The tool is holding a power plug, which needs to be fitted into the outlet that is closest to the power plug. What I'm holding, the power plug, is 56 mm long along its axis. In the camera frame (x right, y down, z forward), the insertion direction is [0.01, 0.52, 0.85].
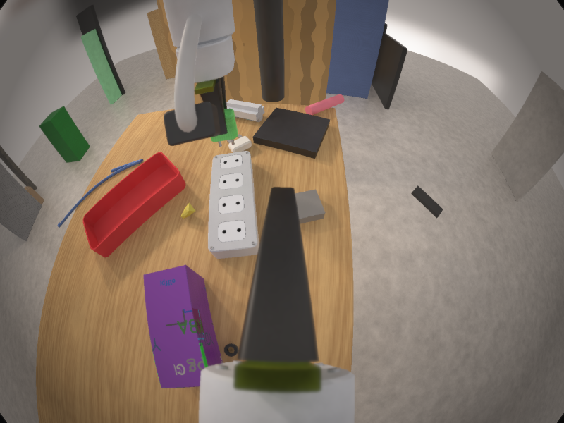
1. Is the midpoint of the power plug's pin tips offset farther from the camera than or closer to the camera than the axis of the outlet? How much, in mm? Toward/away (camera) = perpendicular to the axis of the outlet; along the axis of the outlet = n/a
Can't tell exactly from this view: probably between 9 mm closer and 2 mm farther. A closer look or another angle would help.
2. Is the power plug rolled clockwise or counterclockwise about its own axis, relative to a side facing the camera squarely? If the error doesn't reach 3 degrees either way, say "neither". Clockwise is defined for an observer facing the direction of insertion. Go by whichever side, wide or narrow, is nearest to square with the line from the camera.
Clockwise
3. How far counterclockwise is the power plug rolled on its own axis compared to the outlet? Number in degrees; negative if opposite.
0
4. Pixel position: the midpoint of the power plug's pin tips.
(226, 145)
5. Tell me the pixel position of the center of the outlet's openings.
(231, 161)
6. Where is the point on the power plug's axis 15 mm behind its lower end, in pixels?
(224, 137)
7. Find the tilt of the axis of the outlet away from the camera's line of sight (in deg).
47 degrees
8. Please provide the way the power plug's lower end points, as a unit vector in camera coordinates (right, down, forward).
[0.01, 0.52, 0.85]
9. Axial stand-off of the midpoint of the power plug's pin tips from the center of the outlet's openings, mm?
34 mm
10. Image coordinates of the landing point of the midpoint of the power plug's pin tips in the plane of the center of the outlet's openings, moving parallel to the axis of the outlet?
(231, 161)
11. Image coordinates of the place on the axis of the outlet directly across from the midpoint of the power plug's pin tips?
(226, 145)
